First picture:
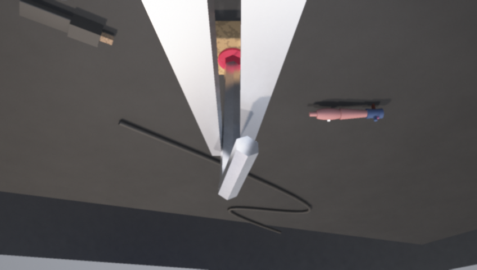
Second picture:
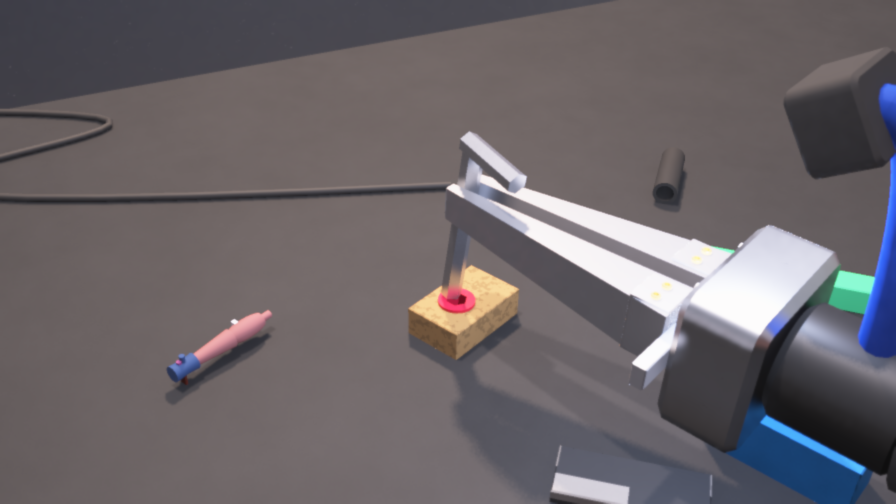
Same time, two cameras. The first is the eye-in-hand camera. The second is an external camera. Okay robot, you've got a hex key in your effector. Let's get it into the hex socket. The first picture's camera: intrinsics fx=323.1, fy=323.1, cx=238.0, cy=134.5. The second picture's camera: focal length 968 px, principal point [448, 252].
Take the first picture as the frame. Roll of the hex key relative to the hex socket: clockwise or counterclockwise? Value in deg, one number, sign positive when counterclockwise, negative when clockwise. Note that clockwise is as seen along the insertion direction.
-14.3
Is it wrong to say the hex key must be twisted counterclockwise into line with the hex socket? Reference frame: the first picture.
No
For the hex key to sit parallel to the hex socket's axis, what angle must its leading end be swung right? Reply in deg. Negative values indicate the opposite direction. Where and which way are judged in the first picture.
-0.1
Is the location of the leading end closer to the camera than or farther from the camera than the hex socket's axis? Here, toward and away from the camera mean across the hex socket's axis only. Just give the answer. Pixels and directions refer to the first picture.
farther
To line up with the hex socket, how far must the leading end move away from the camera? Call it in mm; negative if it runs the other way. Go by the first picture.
-4.0
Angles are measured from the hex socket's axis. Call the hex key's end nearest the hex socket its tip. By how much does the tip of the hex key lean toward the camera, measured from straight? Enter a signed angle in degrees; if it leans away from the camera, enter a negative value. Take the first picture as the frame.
-7.5°
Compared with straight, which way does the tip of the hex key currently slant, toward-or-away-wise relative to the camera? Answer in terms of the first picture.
Away from the camera
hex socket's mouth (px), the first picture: [232, 61]
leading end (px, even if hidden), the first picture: [232, 66]
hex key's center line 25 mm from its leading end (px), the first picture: [231, 94]
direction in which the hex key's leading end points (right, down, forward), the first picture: [0.00, -0.77, 0.64]
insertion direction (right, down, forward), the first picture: [0.00, -0.84, 0.54]
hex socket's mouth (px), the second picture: [456, 299]
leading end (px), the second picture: [450, 293]
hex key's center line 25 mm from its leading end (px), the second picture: [457, 253]
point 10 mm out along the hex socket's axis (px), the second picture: [457, 282]
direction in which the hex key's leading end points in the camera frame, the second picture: [-0.12, 0.77, 0.63]
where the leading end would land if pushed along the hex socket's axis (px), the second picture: [450, 295]
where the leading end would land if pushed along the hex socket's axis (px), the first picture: [232, 65]
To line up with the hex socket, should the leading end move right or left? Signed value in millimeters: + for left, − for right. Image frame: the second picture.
-2.8
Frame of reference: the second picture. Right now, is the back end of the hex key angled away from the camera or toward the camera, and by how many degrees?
Toward the camera, 4.8 degrees
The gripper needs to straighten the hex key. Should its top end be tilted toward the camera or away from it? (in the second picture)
away
